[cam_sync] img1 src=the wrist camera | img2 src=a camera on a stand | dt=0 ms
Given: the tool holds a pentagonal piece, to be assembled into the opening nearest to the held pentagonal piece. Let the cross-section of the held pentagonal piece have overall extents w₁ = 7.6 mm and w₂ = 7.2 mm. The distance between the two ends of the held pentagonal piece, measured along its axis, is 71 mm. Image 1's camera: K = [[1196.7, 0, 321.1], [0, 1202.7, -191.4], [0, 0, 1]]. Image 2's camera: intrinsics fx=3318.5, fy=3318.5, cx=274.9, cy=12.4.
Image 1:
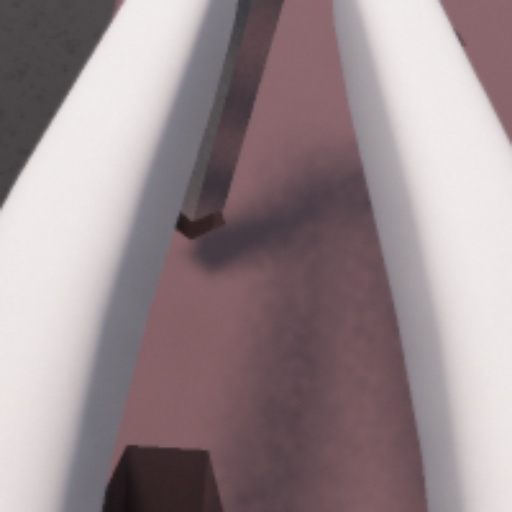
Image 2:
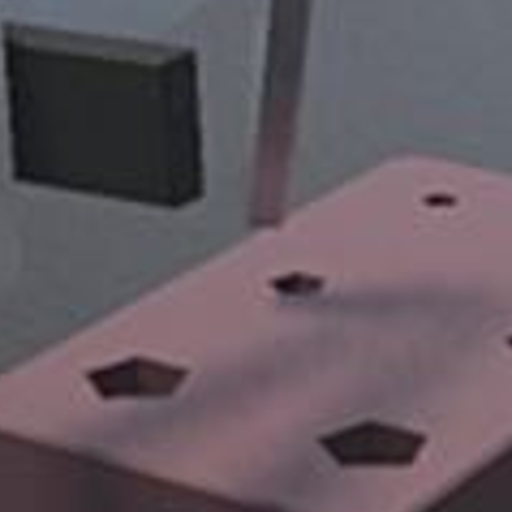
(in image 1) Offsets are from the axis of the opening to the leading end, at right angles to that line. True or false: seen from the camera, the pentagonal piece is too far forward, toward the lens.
True

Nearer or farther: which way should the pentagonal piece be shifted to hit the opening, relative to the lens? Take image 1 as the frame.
Farther

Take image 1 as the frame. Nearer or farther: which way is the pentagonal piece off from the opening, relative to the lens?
Nearer

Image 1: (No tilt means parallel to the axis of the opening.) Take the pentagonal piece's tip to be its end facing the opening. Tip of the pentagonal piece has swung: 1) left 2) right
1

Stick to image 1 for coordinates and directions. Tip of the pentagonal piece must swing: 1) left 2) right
2

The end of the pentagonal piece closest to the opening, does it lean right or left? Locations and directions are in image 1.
It leans left.
